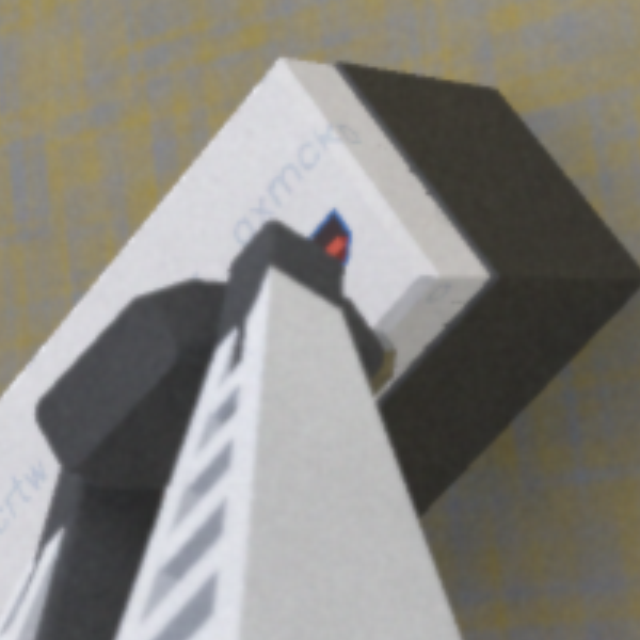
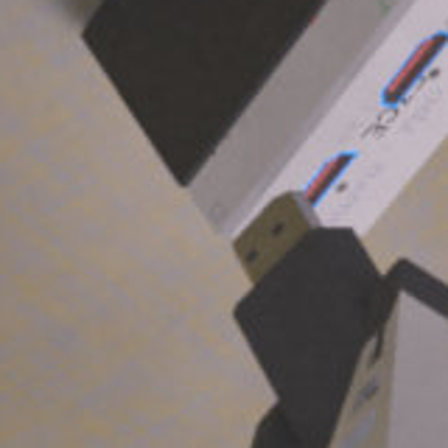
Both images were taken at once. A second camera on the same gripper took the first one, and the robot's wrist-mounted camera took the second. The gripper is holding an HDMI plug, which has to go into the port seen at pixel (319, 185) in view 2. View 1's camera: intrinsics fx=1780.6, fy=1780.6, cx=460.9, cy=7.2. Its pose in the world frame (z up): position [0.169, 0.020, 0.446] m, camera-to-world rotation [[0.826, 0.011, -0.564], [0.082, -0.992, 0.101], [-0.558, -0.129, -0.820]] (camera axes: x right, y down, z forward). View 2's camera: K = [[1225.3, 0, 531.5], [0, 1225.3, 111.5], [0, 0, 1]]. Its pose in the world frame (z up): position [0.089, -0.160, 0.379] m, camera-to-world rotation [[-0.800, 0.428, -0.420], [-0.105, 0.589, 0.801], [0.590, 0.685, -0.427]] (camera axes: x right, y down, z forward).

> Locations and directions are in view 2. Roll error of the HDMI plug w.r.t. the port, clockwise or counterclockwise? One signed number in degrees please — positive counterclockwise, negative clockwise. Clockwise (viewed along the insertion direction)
0
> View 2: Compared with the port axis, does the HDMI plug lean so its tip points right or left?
Right
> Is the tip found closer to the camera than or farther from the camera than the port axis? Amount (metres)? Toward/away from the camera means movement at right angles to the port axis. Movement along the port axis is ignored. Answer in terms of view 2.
Closer, 0.0144 m
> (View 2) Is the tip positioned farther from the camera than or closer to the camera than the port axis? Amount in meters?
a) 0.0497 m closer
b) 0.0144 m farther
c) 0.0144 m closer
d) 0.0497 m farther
c
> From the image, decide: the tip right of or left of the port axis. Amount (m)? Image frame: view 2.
Left, 0.0099 m
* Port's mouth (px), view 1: [307, 273]
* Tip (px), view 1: [353, 390]
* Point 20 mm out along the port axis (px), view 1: [189, 272]
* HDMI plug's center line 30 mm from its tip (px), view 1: [174, 384]
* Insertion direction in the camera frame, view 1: [0.56, 0.13, 0.82]
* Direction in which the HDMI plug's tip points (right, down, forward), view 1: [0.50, 0.20, 0.84]
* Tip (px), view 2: [262, 219]
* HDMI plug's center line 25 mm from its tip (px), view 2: [343, 360]
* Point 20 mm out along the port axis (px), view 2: [386, 278]
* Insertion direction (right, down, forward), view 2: [-0.59, -0.69, 0.43]
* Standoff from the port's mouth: 0.0071 m
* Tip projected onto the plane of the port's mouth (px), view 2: [238, 185]
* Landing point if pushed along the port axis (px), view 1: [391, 387]
